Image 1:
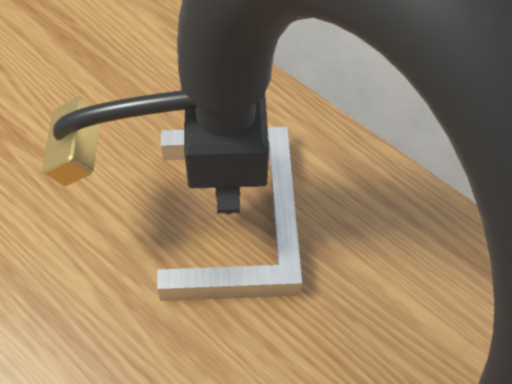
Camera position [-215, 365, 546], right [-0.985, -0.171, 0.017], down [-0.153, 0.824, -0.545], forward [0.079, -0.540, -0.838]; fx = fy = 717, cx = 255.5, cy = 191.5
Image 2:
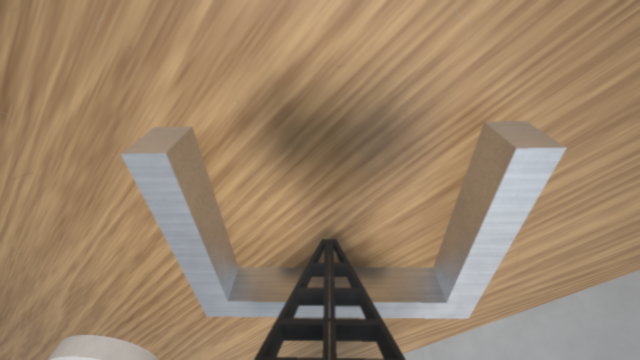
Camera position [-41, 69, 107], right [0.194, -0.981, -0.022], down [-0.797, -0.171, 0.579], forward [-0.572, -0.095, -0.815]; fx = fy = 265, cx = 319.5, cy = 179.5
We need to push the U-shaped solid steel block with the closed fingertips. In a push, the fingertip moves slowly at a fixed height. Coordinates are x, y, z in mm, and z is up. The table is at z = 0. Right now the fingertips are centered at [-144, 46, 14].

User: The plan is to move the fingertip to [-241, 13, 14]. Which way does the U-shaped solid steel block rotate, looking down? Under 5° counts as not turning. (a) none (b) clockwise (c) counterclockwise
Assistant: a
